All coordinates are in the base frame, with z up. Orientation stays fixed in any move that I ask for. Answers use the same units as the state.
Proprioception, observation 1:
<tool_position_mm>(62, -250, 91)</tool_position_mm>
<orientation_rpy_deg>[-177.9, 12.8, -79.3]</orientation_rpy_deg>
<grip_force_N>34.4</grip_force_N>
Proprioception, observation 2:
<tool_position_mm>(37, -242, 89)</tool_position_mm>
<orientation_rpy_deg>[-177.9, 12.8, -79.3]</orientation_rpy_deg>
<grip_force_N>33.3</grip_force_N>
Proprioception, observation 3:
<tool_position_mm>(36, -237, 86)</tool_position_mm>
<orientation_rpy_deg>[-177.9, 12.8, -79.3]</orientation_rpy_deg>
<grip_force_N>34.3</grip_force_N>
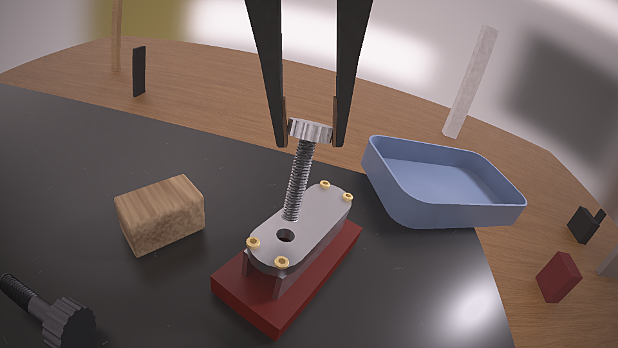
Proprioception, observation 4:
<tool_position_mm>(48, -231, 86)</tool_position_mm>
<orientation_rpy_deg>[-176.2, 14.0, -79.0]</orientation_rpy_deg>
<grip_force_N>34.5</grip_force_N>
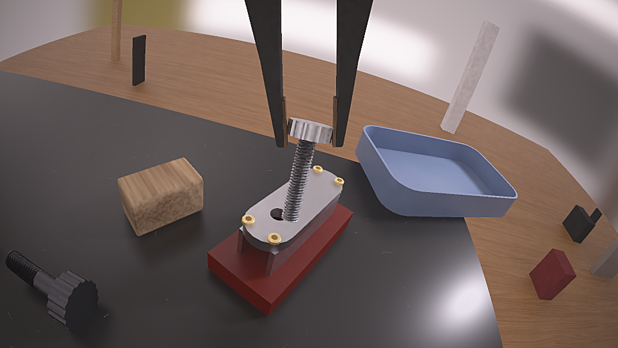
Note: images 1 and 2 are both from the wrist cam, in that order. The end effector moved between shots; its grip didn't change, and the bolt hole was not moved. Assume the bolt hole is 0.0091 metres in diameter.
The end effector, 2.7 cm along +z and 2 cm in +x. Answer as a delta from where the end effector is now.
(20, 0, 27)
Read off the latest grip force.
34.5 N
